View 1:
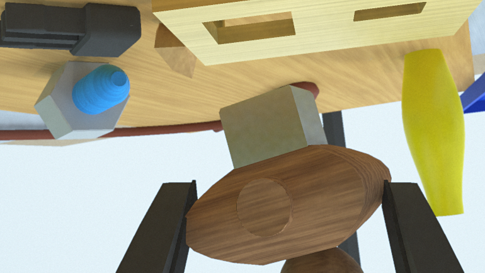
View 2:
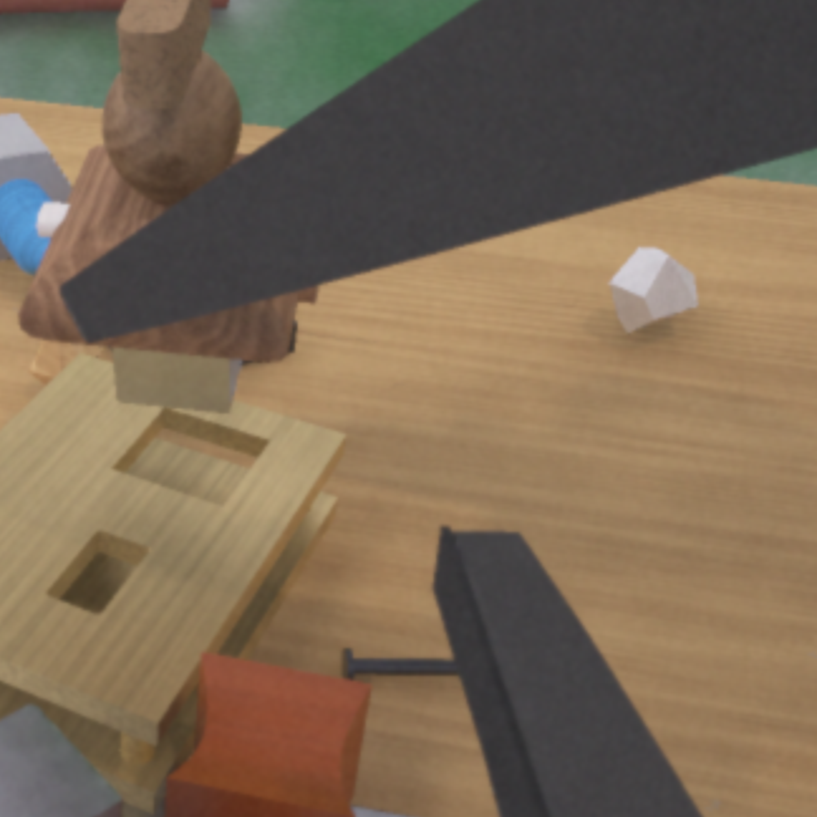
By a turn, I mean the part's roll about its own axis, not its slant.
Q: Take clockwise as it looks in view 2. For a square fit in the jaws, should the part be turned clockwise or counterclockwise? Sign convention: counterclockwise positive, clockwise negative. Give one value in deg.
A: -19
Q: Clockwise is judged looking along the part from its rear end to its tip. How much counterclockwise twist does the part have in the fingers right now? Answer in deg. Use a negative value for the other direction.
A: 19
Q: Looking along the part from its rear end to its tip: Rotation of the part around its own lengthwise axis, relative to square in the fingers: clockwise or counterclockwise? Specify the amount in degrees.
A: counterclockwise, 19 degrees
